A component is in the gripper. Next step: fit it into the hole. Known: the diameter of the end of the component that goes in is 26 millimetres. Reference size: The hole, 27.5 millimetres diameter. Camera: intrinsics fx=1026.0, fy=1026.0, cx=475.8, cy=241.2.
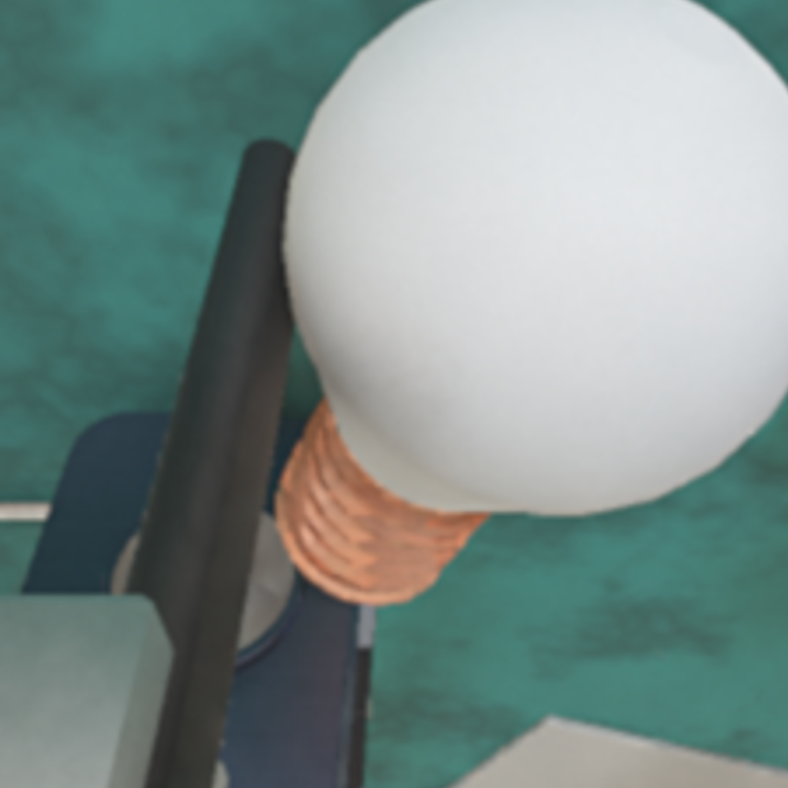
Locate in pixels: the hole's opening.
[204, 575]
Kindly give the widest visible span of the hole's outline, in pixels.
187
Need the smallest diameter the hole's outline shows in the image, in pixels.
155
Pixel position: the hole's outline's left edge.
[112, 590]
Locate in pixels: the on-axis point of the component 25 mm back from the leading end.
[431, 419]
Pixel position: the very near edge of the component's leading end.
[373, 600]
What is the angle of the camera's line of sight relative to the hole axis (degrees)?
30
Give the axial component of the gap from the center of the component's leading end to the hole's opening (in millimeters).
23.9
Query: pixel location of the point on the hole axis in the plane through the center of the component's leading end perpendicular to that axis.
[186, 487]
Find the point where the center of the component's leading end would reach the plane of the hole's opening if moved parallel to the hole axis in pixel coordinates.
[362, 604]
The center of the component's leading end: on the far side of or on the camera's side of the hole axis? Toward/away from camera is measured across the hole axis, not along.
Camera's side
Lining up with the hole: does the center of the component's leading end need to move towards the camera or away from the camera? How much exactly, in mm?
9.3 mm away
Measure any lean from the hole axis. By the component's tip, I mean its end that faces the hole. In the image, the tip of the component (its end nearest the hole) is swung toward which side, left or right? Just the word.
left
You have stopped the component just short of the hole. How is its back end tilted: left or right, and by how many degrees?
Right, 19°
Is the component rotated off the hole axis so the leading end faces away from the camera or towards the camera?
Away
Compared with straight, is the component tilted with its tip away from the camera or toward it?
It's tilted with its tip away from the camera.
